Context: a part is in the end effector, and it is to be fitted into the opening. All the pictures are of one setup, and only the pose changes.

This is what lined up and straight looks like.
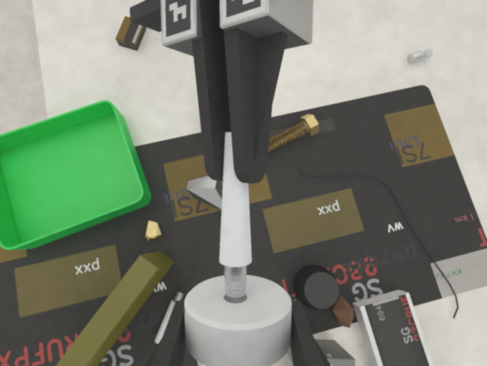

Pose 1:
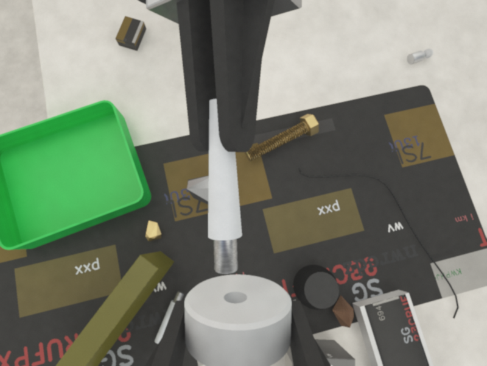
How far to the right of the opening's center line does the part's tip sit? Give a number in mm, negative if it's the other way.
-3
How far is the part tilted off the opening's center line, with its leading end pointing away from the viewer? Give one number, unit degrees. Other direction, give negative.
-2
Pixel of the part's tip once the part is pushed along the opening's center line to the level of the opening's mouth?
x=226, y=303
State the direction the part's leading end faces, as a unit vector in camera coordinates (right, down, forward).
[0.03, 1.00, 0.09]

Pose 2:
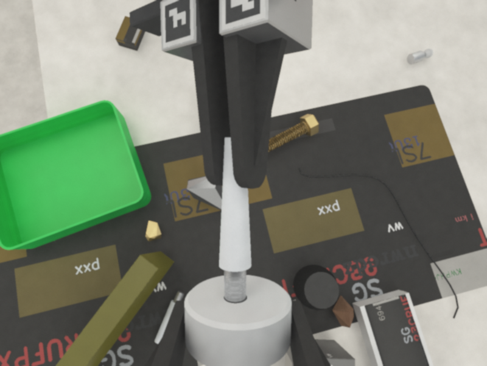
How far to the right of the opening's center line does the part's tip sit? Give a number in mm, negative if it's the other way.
0
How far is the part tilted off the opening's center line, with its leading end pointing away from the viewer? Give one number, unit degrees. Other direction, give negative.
0
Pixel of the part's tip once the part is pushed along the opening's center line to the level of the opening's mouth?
x=235, y=297
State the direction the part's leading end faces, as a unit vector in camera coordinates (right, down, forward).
[0.00, 0.99, 0.11]

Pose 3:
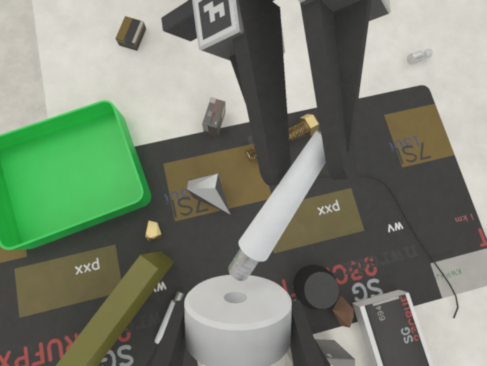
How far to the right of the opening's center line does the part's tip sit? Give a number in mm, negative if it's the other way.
1
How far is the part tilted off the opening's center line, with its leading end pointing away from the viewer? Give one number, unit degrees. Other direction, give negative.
18
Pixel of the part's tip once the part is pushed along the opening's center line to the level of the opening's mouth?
x=237, y=295
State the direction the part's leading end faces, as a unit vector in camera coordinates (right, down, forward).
[-0.46, 0.81, 0.37]
